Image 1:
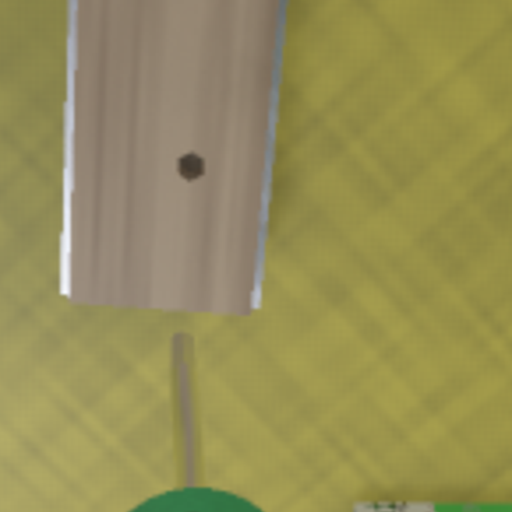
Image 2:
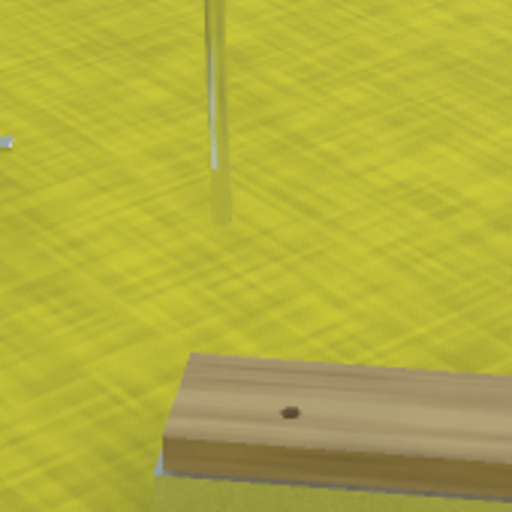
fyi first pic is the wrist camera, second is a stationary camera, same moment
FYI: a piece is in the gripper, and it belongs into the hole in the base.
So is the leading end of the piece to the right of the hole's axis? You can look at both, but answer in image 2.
no
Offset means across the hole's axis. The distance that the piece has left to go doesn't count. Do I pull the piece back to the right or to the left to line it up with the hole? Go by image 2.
right
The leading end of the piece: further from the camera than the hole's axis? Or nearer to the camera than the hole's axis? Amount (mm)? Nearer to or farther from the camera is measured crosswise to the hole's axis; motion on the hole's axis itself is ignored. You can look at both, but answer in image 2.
2 mm further
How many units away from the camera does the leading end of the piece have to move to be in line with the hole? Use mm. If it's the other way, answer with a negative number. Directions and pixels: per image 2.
-2
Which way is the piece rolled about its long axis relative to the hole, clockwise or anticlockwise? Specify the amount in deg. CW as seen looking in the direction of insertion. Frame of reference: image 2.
Hard to tell from this view: probably between 10 deg clockwise and 24 deg anticlockwise. A closer look or another angle would help.
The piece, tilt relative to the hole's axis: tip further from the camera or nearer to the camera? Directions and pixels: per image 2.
further
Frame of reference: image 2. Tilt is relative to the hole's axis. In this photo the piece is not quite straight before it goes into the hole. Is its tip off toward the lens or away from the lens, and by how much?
Away from the lens, 2°
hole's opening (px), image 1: (190, 166)
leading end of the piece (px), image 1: (182, 342)
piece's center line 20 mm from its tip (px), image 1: (186, 412)
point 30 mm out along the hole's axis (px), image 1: (188, 244)
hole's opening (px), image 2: (291, 412)
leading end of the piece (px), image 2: (221, 222)
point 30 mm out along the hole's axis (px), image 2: (289, 247)
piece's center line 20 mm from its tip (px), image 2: (218, 105)
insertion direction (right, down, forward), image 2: [-0.01, 0.86, 0.51]
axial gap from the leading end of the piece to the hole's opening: 34 mm
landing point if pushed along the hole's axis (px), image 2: (226, 407)
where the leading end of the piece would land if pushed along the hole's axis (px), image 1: (185, 246)
